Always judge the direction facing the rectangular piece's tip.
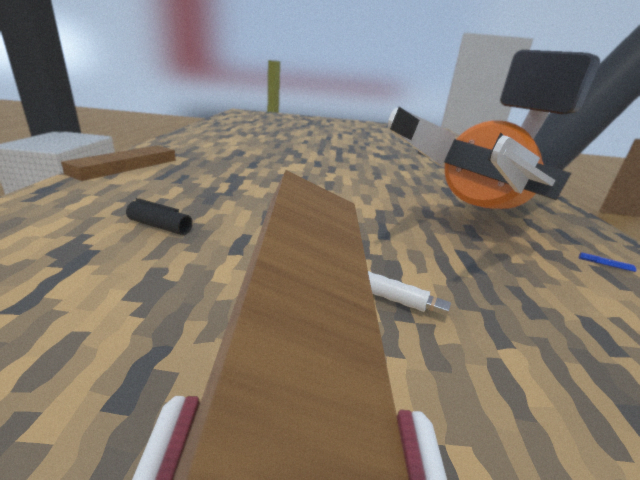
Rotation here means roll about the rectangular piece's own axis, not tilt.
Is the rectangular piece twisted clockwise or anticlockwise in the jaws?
anticlockwise

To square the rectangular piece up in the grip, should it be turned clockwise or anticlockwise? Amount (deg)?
23° clockwise
